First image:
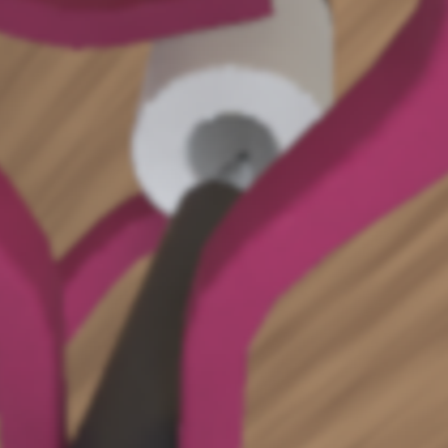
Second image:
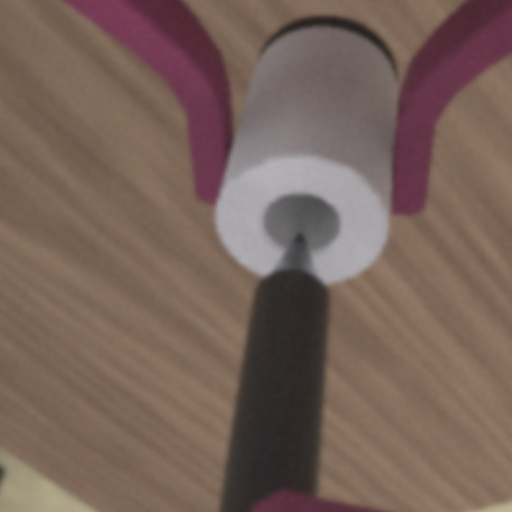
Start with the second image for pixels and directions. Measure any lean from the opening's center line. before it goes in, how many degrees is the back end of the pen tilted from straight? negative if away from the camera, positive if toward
+9°

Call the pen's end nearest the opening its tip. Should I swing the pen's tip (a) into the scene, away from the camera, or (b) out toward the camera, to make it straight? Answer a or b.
b

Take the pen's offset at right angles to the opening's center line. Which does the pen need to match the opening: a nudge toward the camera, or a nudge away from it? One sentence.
It needs a nudge toward the camera.

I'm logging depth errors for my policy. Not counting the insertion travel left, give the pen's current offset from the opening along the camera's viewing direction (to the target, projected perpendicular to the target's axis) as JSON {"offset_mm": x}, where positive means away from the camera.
{"offset_mm": 1.5}
